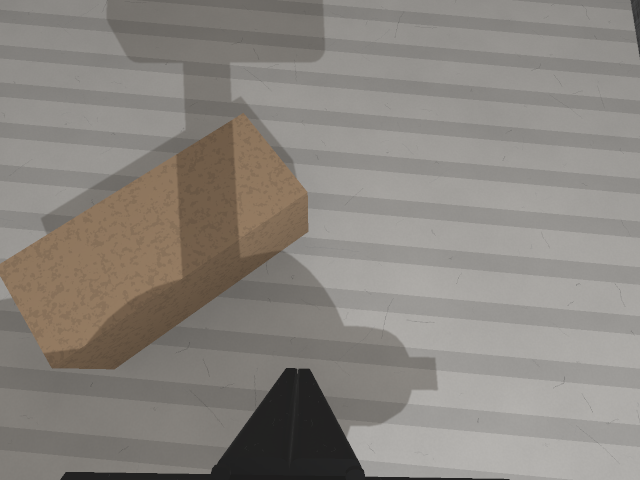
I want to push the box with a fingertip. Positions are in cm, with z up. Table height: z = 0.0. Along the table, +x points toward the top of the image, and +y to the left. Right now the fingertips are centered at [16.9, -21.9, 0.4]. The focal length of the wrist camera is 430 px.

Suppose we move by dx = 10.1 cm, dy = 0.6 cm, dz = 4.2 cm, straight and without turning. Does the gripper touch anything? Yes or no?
Yes

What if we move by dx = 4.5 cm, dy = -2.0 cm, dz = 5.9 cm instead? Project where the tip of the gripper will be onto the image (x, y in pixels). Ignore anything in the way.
[363, 216]
